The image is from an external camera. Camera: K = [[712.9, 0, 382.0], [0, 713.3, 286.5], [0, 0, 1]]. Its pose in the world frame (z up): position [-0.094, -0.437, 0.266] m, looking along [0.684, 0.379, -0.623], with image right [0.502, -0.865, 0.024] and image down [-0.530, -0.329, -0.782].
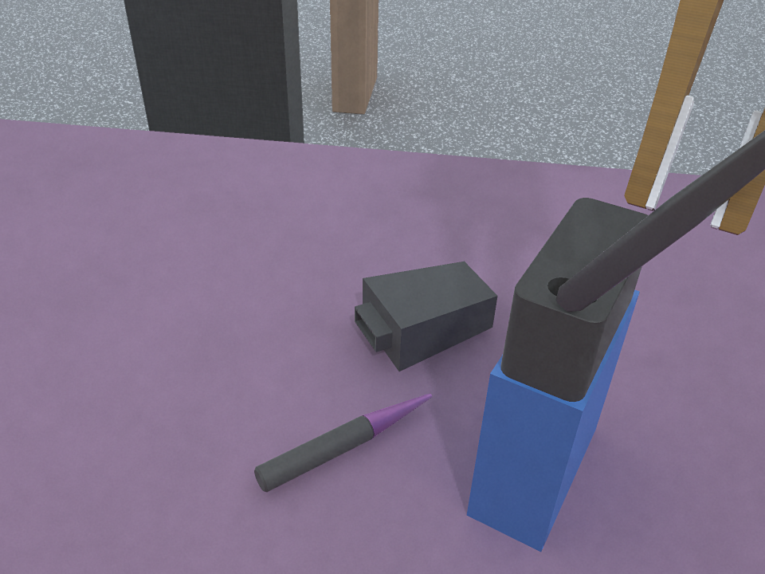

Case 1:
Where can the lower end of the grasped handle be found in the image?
(563, 304)
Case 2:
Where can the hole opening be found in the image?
(572, 290)
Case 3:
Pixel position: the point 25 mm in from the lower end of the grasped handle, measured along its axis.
(617, 262)
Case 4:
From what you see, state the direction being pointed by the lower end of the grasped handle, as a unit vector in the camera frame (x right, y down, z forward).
[-0.43, 0.49, 0.76]
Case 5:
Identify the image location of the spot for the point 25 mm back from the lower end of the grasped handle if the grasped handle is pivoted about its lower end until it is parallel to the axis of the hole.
(579, 238)
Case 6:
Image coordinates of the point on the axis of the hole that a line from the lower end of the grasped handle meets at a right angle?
(573, 286)
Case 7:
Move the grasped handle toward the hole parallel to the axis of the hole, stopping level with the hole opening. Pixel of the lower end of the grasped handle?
(562, 308)
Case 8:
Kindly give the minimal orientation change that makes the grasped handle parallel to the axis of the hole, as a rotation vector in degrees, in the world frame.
[-30, 3, 0]
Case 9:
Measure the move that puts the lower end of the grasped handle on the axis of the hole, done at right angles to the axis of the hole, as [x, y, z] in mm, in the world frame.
[10.4, 0.1, 0.0]
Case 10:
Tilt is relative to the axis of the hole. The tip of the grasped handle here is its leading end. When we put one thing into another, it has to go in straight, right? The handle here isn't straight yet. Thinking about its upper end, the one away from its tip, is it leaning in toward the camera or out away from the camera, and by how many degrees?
In toward the camera, 8.7 degrees.
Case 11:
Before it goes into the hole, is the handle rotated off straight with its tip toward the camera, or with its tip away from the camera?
It's rotated with its tip away from the camera.
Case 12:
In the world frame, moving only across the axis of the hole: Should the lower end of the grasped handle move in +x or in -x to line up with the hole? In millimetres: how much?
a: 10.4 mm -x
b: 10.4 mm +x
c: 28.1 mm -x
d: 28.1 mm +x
b
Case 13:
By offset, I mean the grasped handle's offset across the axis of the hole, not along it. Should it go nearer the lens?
No
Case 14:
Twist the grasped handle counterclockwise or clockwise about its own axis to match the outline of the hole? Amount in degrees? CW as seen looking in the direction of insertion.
0.0 degrees
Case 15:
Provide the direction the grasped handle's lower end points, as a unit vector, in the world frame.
[0.04, 0.49, -0.87]
